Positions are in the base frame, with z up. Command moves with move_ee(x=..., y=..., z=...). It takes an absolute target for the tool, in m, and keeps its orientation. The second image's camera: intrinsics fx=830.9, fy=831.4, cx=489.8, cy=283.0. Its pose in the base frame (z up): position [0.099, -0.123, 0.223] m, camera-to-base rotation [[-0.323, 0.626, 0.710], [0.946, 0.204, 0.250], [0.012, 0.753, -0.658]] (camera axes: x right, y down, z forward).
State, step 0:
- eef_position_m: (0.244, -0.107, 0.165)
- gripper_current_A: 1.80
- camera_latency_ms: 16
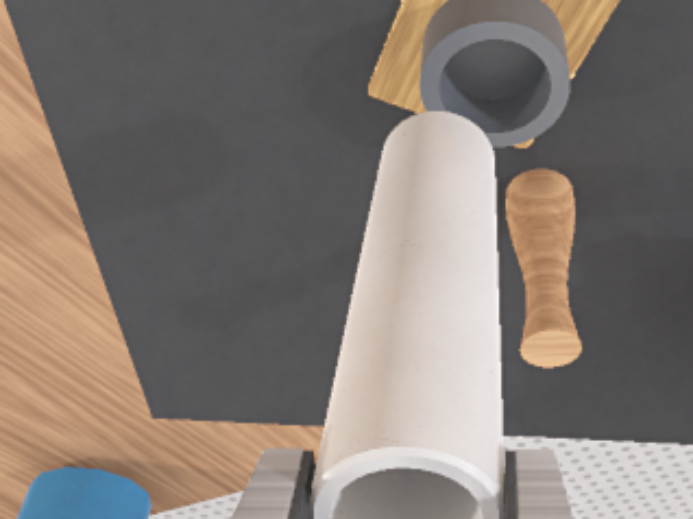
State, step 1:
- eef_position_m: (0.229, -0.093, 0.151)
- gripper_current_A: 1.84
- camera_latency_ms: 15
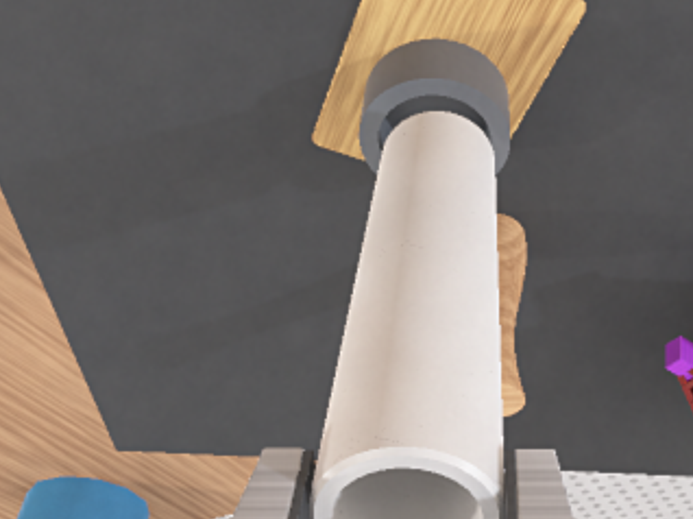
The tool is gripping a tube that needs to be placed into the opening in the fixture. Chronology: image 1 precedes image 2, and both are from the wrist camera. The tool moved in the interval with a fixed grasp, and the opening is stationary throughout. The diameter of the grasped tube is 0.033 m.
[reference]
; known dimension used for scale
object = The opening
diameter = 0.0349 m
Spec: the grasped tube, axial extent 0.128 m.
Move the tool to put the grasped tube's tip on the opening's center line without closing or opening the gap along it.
move_ee(x=0.233, y=-0.093, z=0.151)
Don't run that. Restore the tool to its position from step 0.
move_ee(x=0.244, y=-0.107, z=0.165)
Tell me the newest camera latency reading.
15 ms
